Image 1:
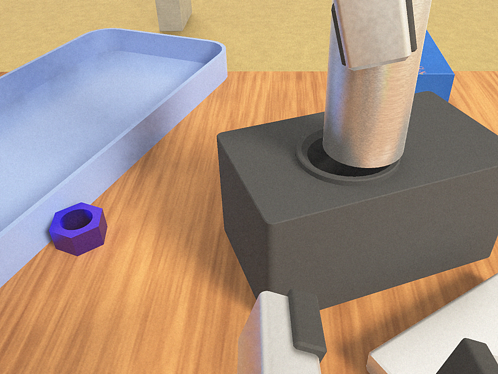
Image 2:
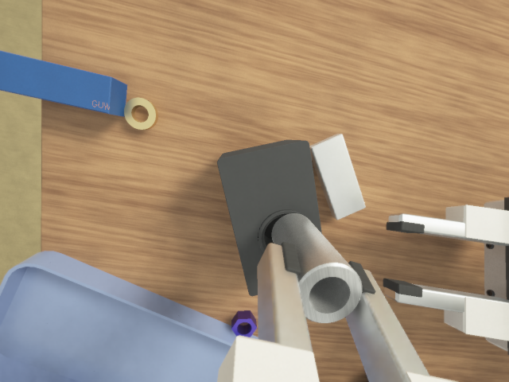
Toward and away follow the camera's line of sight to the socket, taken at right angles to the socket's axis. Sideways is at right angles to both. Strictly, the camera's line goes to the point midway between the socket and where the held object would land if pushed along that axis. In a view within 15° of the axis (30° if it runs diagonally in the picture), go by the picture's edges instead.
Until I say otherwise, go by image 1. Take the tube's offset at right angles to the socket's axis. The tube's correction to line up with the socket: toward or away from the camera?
Away

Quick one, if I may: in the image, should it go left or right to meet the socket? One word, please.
left

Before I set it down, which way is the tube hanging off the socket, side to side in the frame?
Right
